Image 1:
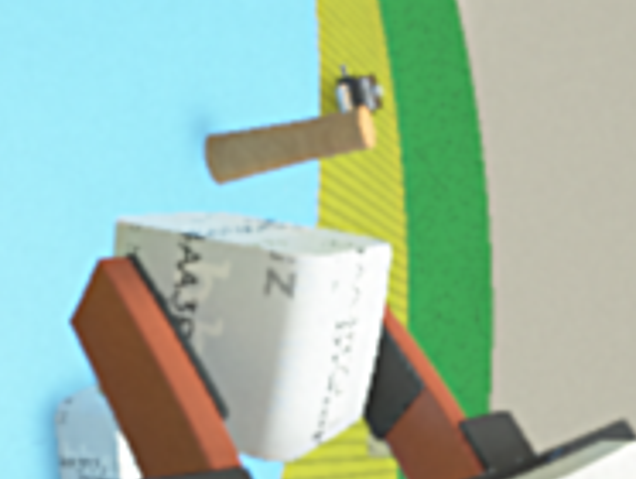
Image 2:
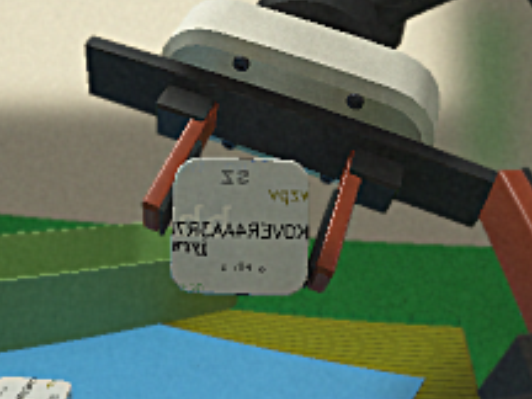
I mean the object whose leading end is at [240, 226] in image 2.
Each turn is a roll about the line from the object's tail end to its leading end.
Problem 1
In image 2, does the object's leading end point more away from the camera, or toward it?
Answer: toward
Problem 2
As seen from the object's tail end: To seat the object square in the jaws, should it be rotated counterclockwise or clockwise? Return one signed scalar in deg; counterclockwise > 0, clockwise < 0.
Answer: 18.9
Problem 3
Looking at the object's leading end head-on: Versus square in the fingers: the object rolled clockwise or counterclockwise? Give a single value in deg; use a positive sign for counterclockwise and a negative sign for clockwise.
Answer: 18.9
